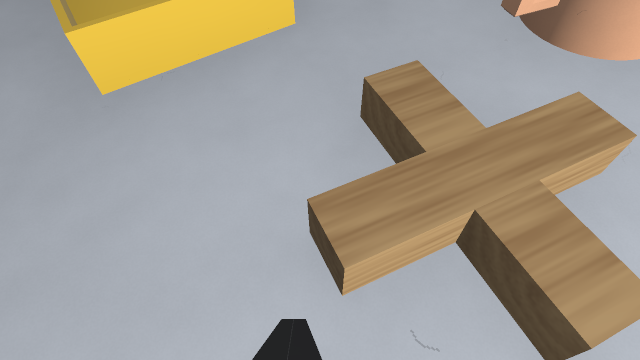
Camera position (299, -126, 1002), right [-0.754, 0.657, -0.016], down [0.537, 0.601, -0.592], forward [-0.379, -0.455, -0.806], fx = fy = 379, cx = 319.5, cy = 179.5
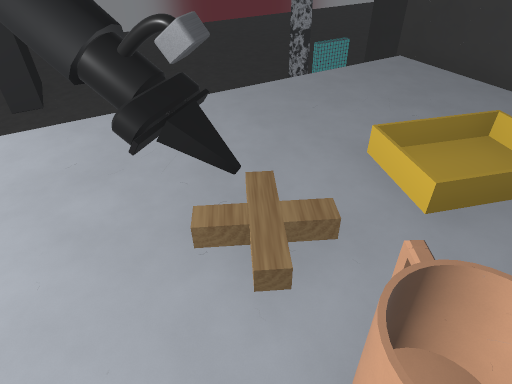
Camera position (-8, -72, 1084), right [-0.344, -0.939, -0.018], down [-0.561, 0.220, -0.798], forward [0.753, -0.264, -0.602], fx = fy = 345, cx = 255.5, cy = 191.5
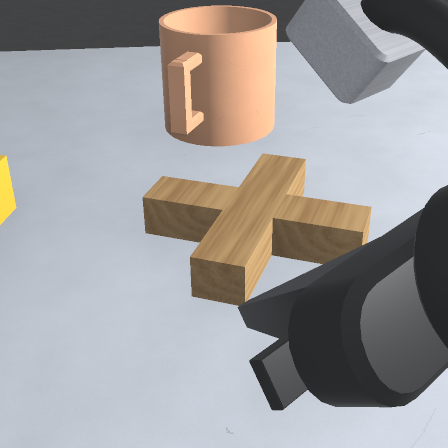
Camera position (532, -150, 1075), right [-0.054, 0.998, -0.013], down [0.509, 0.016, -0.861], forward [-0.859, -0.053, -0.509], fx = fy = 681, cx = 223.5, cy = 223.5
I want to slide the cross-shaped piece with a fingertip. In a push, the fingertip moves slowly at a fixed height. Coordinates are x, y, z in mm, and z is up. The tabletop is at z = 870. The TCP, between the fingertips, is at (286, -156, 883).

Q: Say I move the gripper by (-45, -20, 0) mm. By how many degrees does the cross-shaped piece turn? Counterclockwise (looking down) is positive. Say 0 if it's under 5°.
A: -13

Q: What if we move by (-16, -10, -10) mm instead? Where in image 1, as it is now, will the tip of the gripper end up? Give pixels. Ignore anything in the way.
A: (313, 283)
